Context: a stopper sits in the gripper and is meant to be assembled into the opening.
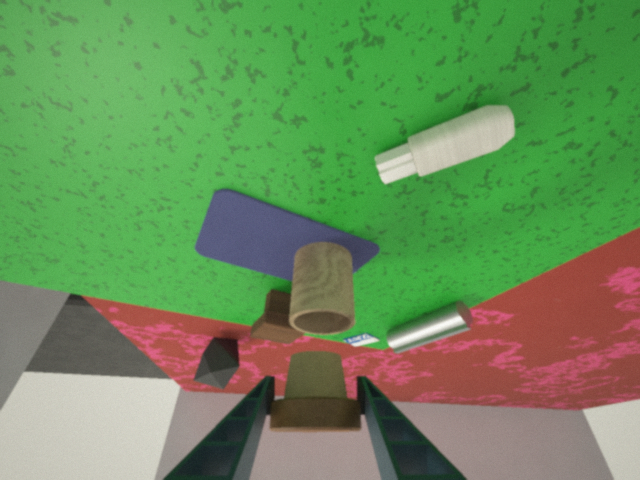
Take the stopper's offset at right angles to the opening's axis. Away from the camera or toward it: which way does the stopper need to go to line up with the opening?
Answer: toward
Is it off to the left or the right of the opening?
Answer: left
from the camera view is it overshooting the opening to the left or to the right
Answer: to the left
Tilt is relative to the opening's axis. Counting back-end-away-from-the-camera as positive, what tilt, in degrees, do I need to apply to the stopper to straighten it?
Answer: -3 degrees
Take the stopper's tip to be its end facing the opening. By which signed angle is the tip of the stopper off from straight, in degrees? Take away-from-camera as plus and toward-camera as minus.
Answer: -3°
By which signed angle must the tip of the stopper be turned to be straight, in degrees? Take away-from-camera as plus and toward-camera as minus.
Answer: +3°
